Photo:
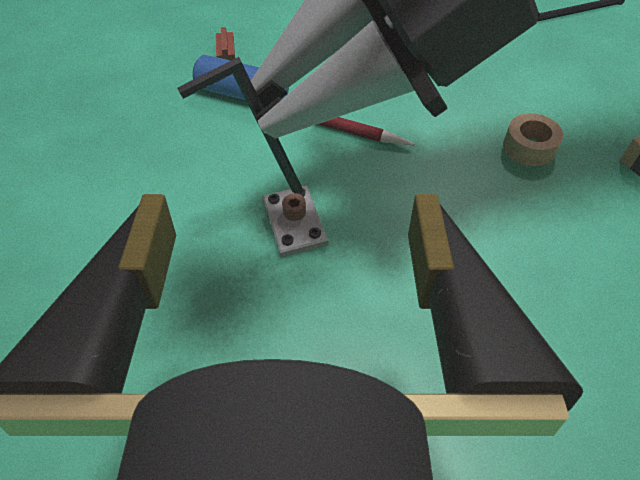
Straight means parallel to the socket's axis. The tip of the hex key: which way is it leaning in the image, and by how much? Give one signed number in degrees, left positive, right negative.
-17.2°

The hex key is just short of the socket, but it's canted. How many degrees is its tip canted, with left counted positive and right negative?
-17.2°

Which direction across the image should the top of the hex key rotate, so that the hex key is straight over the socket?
Right

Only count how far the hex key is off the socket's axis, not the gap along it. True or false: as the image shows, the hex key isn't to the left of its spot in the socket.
True

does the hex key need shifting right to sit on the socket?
no

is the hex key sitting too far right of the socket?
yes

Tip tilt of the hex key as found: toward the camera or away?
As found, the tip is tilted 8.6° toward the camera.
